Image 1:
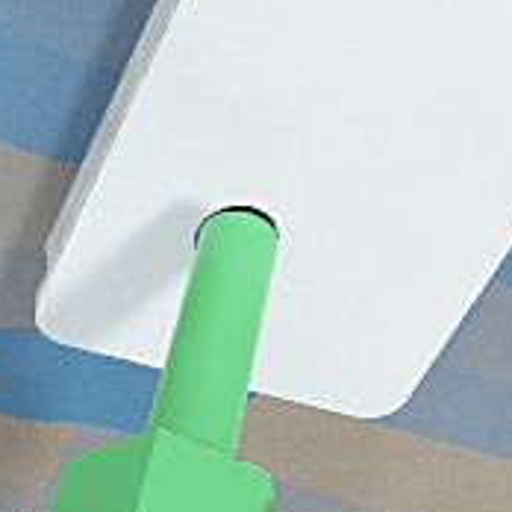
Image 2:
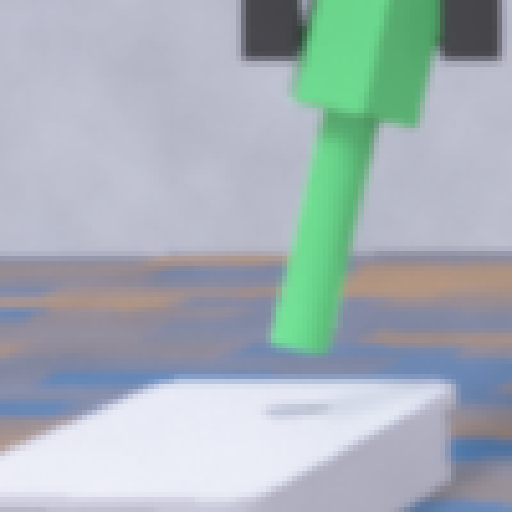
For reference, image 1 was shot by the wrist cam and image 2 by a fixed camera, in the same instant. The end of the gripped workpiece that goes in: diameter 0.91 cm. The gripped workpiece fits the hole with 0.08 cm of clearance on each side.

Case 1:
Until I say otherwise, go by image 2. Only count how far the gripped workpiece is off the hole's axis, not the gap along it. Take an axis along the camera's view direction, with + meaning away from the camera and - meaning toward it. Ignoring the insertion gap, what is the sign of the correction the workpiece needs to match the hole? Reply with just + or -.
+

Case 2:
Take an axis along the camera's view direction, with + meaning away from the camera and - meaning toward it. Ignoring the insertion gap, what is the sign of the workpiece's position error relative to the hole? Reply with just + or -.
-

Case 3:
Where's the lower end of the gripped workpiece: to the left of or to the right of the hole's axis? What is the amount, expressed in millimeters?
Right, 1 mm

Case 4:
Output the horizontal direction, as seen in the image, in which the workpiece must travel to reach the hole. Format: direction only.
left

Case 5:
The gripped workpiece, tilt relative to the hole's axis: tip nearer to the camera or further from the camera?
Nearer

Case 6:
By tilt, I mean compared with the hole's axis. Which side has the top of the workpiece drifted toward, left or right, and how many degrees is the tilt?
Right, 17°

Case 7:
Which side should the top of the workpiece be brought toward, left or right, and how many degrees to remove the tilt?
Left, 17°
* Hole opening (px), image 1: (236, 239)
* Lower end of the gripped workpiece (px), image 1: (239, 241)
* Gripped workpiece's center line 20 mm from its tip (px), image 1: (208, 369)
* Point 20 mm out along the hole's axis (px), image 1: (258, 348)
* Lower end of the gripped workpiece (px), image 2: (299, 347)
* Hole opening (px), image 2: (296, 409)
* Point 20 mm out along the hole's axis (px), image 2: (287, 285)
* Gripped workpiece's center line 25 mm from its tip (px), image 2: (334, 190)
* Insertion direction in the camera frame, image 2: [0.08, 0.97, 0.22]
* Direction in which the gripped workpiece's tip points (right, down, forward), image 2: [-0.21, 0.97, 0.14]
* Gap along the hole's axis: 11 mm
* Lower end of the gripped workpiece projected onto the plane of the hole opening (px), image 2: (304, 419)
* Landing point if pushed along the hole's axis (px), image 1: (227, 182)

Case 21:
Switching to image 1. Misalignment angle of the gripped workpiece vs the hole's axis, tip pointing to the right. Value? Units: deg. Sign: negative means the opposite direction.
17
